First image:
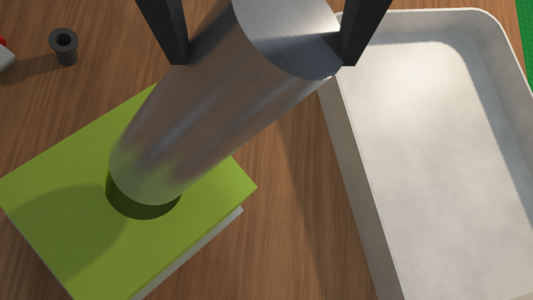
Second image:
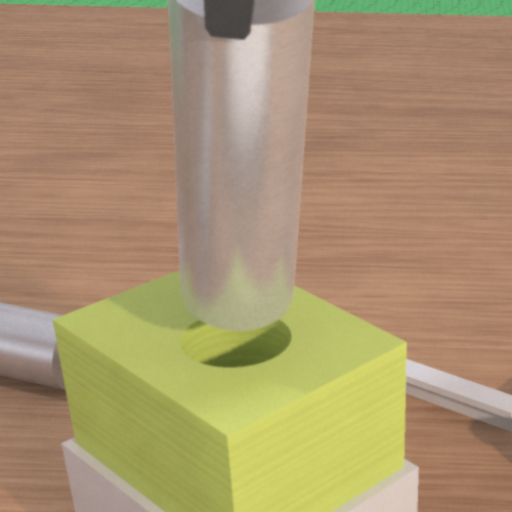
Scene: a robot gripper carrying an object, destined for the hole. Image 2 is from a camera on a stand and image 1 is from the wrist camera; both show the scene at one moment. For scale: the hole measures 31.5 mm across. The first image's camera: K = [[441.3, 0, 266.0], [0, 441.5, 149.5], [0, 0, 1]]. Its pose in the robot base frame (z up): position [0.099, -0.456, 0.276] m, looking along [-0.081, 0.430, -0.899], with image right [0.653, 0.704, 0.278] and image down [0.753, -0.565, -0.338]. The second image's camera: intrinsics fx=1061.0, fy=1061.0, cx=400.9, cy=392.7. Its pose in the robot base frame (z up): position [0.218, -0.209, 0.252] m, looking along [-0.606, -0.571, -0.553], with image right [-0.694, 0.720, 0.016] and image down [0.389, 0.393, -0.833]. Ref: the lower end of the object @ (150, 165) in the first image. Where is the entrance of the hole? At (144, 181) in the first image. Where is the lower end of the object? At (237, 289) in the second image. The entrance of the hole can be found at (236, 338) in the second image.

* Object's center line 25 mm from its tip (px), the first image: (176, 138)
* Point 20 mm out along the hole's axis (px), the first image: (146, 166)
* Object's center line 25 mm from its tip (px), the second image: (238, 220)
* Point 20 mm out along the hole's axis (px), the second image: (230, 275)
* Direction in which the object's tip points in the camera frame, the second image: [-0.13, 0.64, 0.76]
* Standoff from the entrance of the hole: 16.3 mm
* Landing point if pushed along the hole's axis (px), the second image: (241, 340)
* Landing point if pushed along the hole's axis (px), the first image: (149, 177)

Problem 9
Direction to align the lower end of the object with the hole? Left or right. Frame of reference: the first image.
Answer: Left

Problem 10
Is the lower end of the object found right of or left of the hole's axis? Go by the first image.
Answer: Right

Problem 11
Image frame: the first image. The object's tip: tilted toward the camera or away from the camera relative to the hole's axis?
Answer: Toward

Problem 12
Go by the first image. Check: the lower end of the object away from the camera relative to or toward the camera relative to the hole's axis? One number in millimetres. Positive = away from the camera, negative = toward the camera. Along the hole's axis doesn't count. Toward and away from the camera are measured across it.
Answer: +1.7

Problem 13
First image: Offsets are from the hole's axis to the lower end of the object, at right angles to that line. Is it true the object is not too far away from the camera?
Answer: No

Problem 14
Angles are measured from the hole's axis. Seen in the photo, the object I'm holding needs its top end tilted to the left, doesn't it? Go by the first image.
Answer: Yes

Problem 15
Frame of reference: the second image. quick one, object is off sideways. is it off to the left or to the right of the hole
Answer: to the right

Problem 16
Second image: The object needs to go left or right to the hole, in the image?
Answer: Left
